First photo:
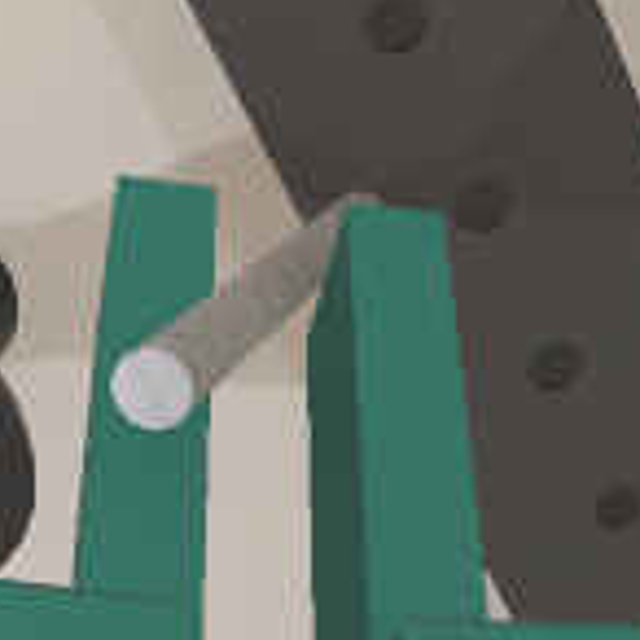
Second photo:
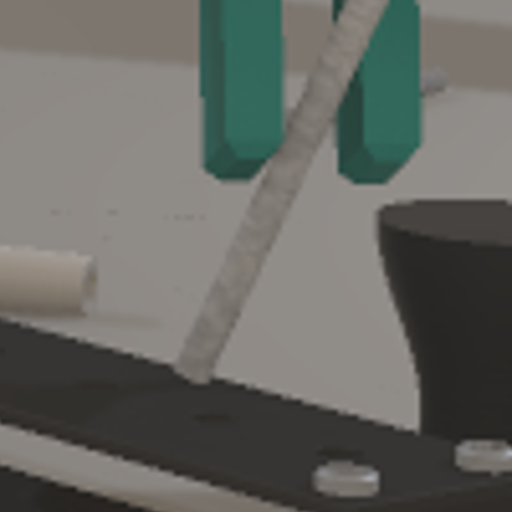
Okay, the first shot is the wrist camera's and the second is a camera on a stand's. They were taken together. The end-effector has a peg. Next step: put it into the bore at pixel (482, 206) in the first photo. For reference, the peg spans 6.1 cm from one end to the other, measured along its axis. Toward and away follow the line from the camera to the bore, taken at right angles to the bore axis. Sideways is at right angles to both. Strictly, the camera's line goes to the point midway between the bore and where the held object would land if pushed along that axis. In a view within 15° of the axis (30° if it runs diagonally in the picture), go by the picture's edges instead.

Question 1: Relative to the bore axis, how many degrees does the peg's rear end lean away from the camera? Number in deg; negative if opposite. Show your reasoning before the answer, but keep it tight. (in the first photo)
Tip at (359, 214)
50 mm back along its center line: (209, 341)
If it were straight, that would be at (465, 533)
The difference has a component of 242.8 px towards the camera
At about 14.44 px/mm, that's 242.8 / 14.44 = 16.8 mm
Its rear end leans asin(16.8 / 50) = 20° that way, so its tip points away from the camera
Answer: -20

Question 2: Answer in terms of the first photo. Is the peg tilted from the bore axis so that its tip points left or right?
Right

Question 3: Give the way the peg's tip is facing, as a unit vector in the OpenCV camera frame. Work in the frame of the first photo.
[0.24, -0.02, 0.97]

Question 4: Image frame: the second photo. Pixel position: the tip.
(191, 374)

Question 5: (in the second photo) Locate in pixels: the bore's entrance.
(94, 383)

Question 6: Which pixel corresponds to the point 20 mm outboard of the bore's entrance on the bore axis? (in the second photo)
(104, 209)

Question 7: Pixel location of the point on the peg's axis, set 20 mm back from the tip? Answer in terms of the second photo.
(262, 221)

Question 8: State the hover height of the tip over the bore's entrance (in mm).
1.0

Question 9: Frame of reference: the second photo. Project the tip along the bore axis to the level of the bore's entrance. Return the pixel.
(190, 382)

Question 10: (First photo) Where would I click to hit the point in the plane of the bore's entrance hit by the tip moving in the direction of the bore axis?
(358, 210)
